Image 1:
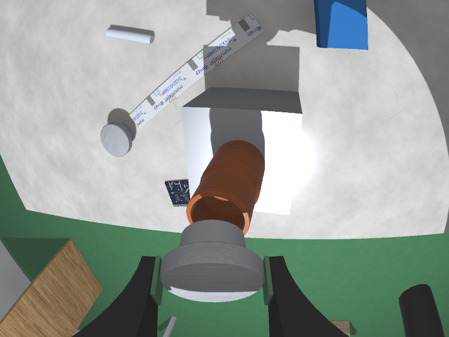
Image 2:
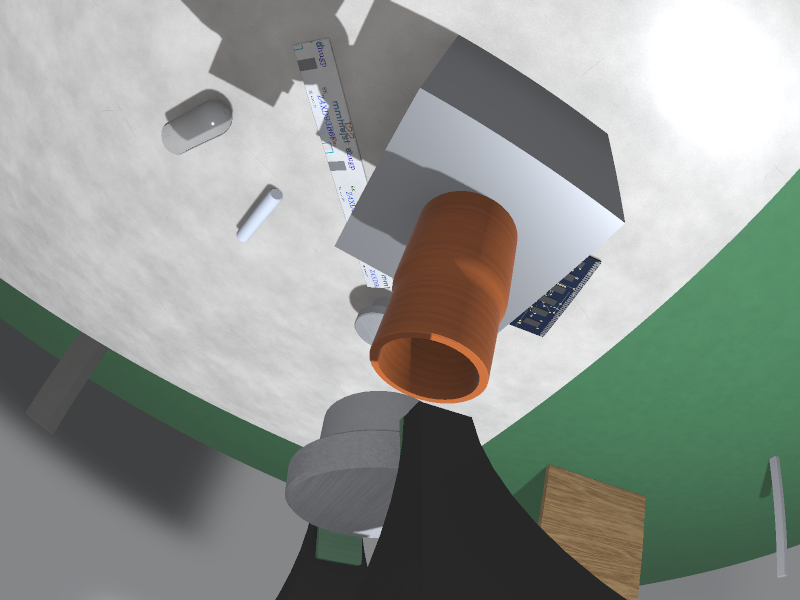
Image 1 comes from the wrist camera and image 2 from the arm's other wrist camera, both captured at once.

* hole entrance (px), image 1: [217, 219]
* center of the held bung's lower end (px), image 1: [212, 238]
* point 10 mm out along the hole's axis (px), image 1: [212, 230]
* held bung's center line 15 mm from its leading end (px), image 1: [212, 264]
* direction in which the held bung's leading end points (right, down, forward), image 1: [-0.01, -0.65, 0.76]
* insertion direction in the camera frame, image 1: [0.23, -0.48, 0.85]
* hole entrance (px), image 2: [427, 371]
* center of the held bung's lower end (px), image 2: [380, 424]
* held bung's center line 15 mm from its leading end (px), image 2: [379, 471]
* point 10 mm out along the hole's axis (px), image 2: [420, 396]
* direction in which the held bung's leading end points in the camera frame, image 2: [-0.01, -0.65, 0.76]
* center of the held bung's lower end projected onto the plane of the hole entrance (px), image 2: [405, 349]
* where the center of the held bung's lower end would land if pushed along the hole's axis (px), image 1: [225, 206]

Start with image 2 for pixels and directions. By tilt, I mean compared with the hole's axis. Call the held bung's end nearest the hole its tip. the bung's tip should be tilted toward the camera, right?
yes

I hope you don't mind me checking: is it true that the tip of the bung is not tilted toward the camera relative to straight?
Yes

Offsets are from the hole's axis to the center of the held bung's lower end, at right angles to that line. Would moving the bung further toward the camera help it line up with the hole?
No

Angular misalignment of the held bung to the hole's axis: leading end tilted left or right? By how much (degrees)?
15 degrees left

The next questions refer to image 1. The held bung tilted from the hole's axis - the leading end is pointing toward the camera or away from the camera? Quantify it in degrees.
7 degrees toward

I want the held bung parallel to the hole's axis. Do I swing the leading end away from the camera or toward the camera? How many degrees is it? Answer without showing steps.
7 degrees away
